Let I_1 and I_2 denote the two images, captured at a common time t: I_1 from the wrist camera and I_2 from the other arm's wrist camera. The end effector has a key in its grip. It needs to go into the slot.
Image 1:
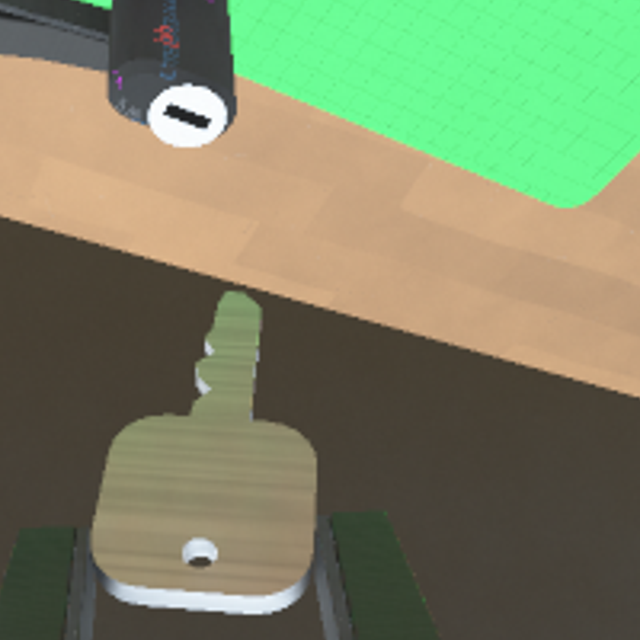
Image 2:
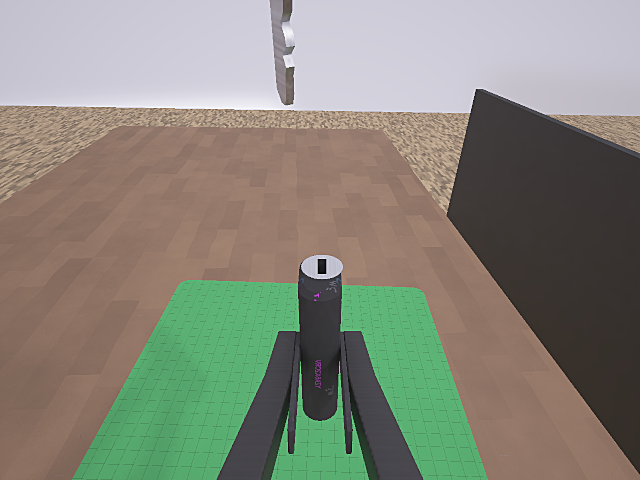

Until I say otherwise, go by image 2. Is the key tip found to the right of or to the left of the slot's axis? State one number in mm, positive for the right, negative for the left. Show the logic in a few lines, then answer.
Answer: Tip at (287, 103), slot at (322, 266)
Gap along the axis ≈ 52.4 mm
Pushed straight in, it lands at (294, 263)
Its miss has a component of 27.4 px to the left
Scale that way ≈ 2.94 px/mm
Offset = 27.4 / 2.94 = 9.3 mm
=> -9.3

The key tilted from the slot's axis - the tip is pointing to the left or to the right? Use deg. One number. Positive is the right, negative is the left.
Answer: +1

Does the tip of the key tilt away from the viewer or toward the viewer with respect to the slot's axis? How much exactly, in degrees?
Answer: away, 9°

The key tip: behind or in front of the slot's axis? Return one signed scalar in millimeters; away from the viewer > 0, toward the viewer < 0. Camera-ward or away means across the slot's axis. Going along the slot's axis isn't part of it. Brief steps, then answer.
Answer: Image 2: tip at (287, 103), slot at (322, 266)
Image 1: tip at (234, 297), slot at (187, 116)
Let g be the gap along the axis, d the offset away from image 2's camera, and s the offset to the right in image 2
s ≈ -9.3 mm
In image 2 it looks 43.7 mm out along the axis: 0.81 g + 0.58 d + 0.03 s = 43.7
In image 1 it looks 6.1 mm across the axis (right is positive): 0.9 d - 0.43 s = 6.1
Solving: g = 52.6 mm, d = 2.3 mm
=> +2.3

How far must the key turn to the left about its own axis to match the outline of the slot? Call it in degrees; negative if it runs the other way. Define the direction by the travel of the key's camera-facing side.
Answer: +28
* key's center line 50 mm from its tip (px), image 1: (195, 596)
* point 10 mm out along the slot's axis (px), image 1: (188, 151)
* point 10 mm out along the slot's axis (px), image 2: (322, 241)
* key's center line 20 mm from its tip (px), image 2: (282, 18)
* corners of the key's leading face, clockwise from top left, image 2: (281, 102), (289, 101), (293, 104), (285, 105)
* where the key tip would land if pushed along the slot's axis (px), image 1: (221, 82)

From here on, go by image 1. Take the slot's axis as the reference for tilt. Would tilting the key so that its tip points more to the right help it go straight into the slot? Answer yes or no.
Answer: no
